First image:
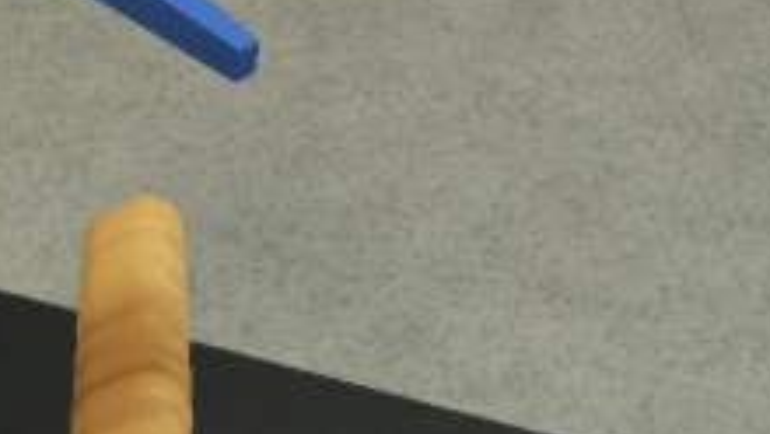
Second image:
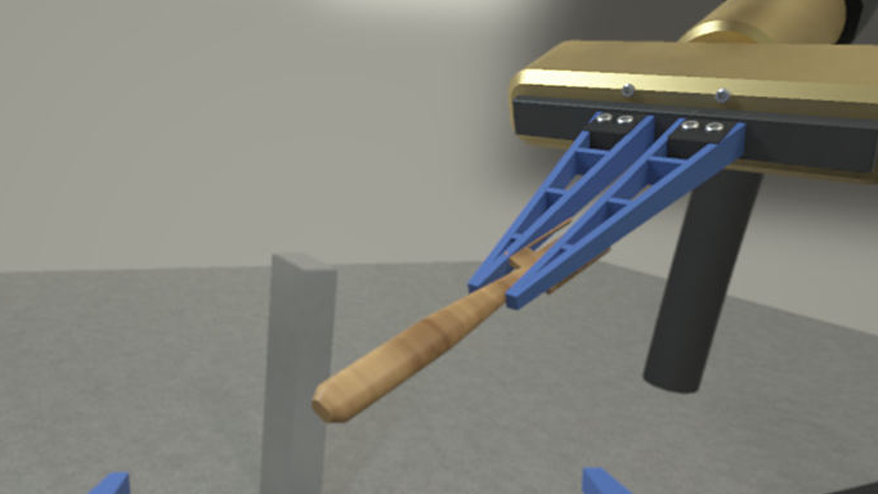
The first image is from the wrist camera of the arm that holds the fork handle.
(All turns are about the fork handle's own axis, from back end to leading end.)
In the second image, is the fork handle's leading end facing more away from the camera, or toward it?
Toward

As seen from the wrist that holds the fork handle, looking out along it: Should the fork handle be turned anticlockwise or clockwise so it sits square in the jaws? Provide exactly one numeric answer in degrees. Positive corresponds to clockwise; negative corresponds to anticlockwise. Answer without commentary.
27

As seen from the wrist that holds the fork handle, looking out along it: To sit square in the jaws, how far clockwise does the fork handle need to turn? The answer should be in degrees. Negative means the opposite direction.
27
